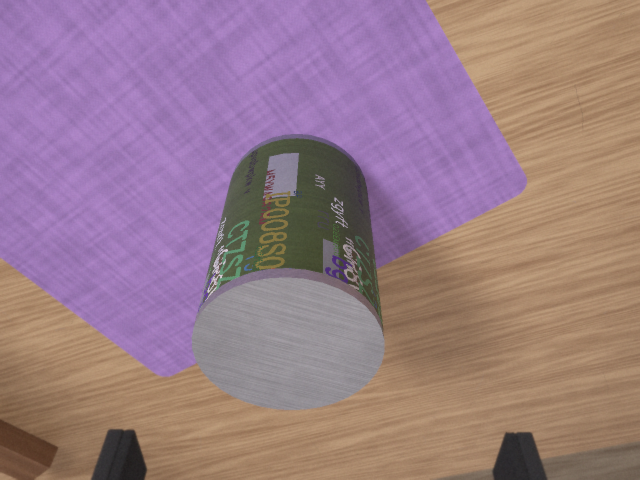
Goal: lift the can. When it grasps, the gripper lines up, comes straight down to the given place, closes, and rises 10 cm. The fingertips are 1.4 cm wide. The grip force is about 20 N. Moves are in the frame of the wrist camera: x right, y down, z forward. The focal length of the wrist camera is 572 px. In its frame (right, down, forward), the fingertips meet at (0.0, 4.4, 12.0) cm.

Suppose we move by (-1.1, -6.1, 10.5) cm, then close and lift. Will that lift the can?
No

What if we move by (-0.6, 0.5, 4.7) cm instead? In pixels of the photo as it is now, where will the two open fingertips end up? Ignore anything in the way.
(172, 408) and (428, 409)

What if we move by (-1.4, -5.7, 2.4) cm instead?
(117, 190) and (413, 192)

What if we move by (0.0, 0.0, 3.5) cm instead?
(182, 401) and (457, 403)

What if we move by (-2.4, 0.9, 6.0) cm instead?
(124, 406) and (361, 407)
